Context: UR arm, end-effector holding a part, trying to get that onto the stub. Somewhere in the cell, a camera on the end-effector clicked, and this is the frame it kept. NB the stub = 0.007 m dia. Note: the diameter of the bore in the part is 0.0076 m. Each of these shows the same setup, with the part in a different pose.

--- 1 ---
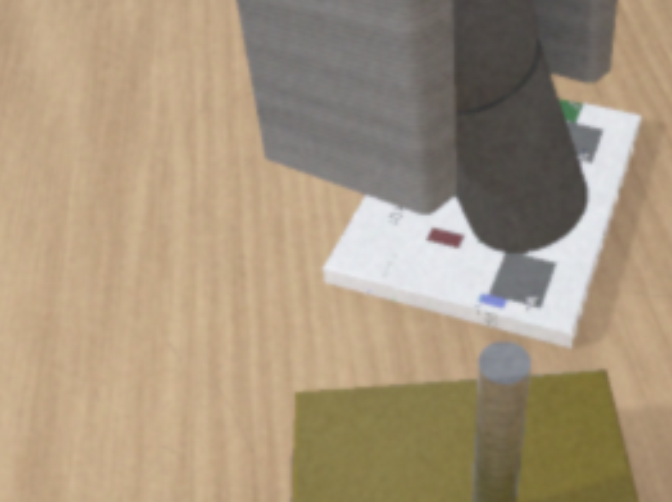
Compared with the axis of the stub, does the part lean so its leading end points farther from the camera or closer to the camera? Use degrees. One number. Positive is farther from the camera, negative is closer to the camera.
+7

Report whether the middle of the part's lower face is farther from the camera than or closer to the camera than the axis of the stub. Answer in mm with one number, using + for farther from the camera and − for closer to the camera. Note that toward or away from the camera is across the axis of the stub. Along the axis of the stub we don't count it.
+4.0

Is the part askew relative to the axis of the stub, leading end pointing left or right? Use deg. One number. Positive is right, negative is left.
+18

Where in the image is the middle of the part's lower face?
(528, 205)

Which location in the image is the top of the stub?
(504, 362)

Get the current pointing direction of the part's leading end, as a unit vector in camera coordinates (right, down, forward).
[0.29, 0.65, 0.70]

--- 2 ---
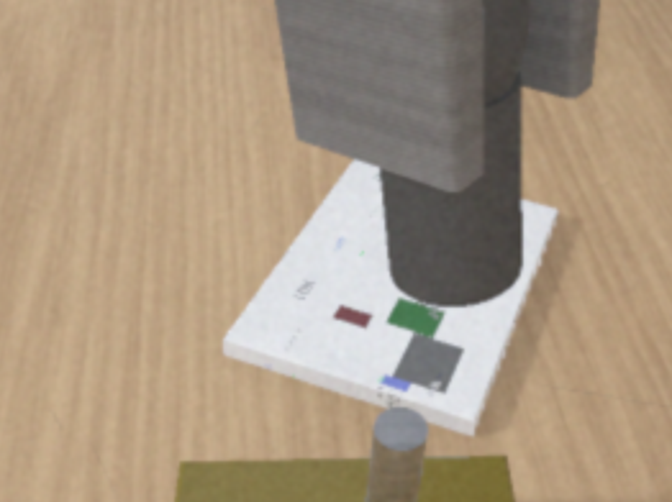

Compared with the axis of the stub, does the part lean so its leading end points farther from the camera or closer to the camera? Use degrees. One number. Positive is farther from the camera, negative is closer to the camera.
-4

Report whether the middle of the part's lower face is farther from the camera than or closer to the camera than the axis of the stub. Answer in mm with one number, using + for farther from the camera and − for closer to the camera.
-0.7

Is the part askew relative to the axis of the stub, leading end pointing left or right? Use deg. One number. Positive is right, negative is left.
+9

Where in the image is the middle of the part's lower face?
(456, 266)

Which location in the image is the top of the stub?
(400, 428)

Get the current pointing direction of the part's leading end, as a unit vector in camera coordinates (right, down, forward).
[0.03, 0.85, 0.53]

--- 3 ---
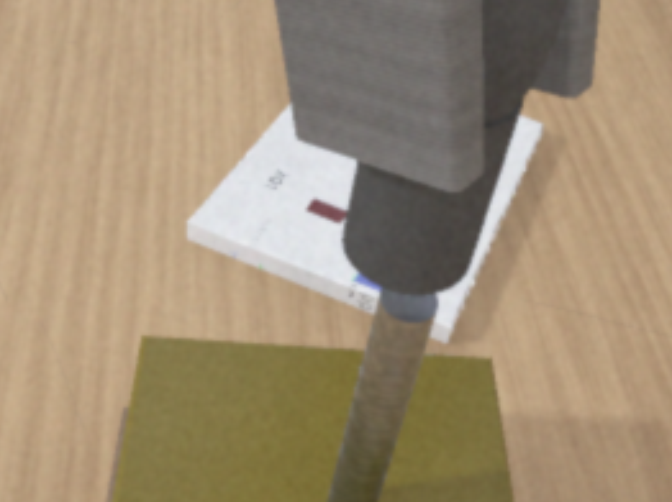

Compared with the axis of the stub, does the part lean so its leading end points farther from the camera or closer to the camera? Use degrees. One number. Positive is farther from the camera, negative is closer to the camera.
0

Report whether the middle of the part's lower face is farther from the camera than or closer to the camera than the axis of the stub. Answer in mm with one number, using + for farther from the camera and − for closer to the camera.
+0.8

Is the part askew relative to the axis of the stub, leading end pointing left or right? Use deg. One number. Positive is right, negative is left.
0

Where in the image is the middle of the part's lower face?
(407, 248)

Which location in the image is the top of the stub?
(409, 299)

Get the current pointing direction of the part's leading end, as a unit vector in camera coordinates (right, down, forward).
[-0.23, 0.75, 0.62]

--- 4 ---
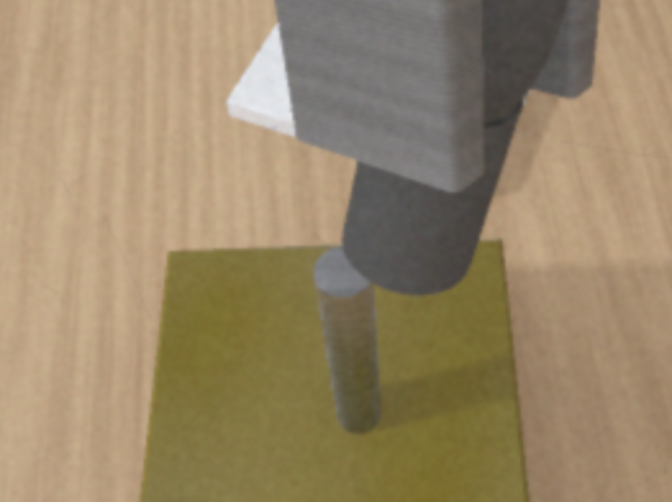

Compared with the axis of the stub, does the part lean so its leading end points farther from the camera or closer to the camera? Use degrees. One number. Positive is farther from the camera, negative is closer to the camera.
-15

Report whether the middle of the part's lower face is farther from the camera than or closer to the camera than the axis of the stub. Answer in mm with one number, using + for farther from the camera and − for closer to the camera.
-2.6

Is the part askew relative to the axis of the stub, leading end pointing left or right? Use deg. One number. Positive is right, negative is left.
-12

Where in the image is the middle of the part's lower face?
(407, 248)

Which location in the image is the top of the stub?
(343, 271)

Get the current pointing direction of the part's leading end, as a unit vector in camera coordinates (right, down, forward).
[-0.23, 0.75, 0.62]

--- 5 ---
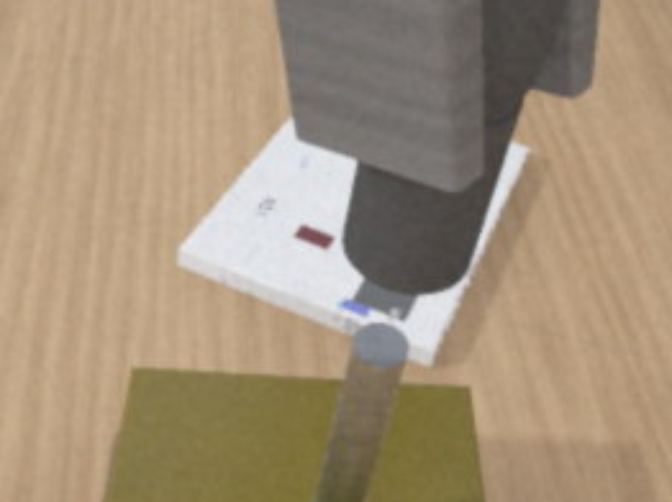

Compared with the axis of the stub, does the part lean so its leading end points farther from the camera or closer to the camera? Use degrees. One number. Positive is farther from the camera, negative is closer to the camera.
0

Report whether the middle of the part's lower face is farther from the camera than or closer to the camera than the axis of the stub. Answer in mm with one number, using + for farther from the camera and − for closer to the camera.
0.0

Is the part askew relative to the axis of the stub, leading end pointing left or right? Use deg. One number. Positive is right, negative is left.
0

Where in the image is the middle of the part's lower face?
(407, 248)

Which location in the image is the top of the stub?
(381, 344)

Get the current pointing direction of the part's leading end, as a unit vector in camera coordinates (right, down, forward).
[-0.23, 0.75, 0.62]
